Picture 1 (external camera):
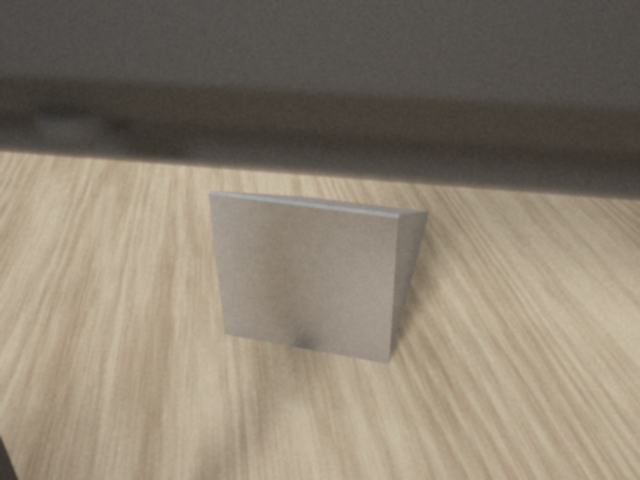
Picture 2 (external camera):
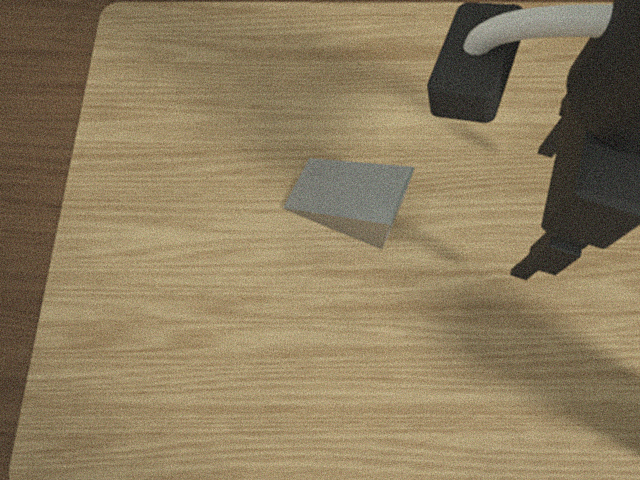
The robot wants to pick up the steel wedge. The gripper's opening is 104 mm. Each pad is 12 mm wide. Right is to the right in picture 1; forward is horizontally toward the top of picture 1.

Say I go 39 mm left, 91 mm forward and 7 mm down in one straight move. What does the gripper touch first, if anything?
Nothing
